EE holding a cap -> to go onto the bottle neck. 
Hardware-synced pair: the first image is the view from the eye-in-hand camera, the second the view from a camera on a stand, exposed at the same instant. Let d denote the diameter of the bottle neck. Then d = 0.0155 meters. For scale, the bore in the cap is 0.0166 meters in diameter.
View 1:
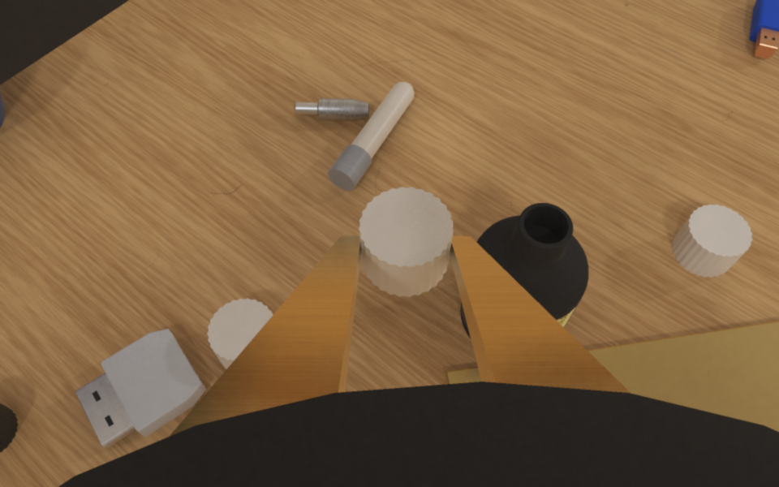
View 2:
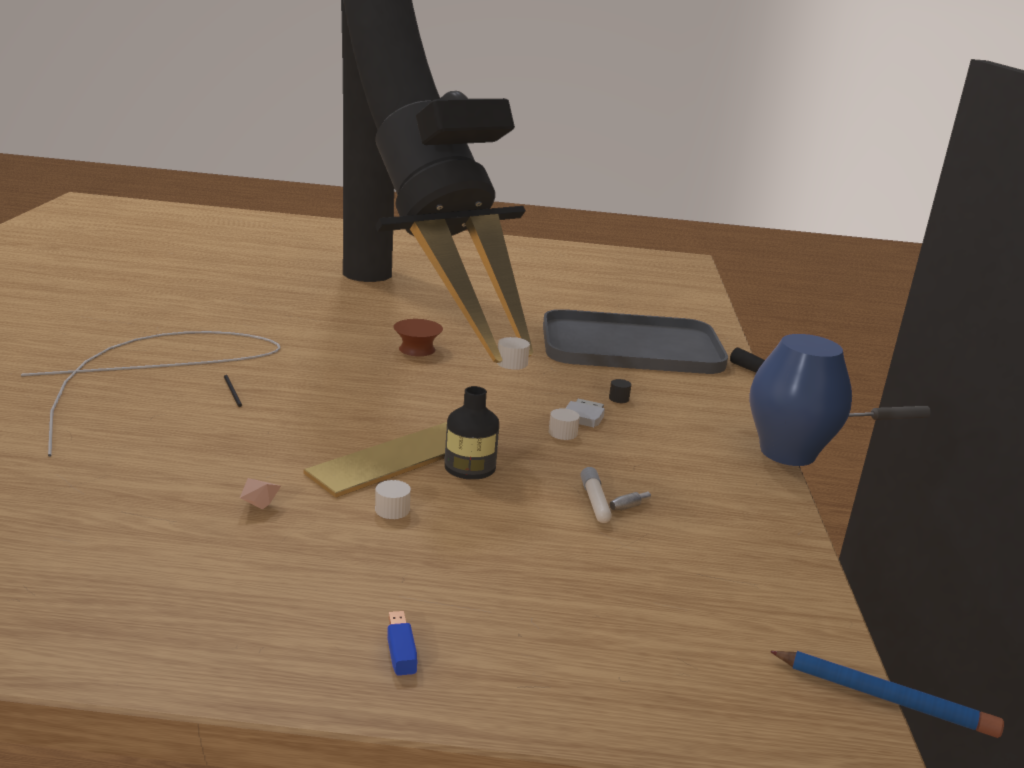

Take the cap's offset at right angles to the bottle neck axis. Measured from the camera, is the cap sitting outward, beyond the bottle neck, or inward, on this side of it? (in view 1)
Inward
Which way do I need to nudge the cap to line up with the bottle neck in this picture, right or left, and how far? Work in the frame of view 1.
Right, 34.9 mm
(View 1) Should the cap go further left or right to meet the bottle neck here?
right
